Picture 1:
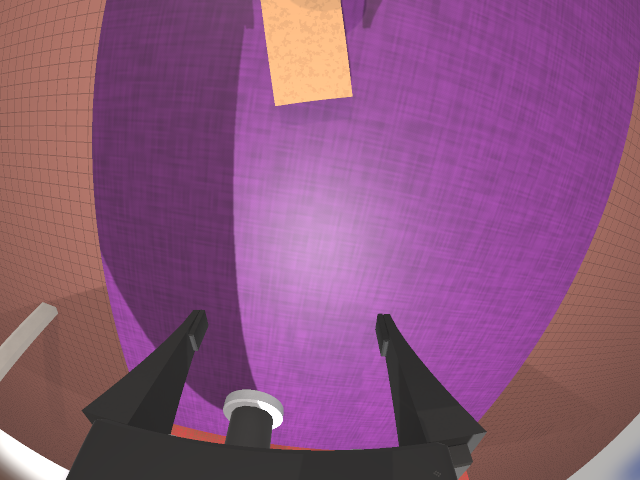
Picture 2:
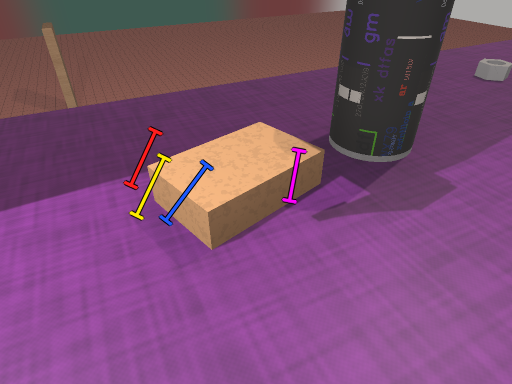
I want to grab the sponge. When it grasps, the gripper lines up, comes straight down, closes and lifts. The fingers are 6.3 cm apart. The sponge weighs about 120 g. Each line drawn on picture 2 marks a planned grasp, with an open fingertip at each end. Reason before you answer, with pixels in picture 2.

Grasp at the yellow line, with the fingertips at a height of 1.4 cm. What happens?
Open fingertips: [136, 215] and [164, 157]
Way in: clear.
The fingers overlap it by 1.2 cm from their tips.
They meet a corner or a slope.
That's too steep for friction to hold.
Answer: It slips out as the fingers close.
